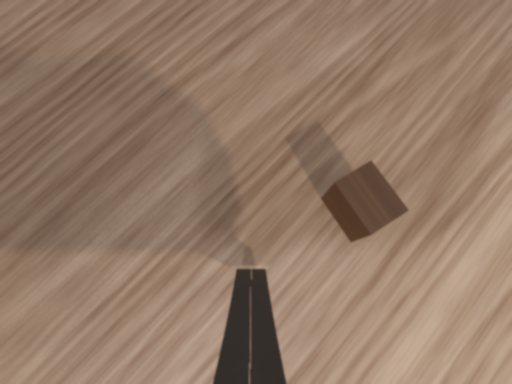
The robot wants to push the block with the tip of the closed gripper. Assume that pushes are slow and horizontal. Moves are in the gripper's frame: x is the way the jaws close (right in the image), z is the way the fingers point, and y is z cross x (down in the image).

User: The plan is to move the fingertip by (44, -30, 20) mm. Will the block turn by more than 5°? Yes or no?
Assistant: Yes

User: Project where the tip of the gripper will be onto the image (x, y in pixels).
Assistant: (335, 202)
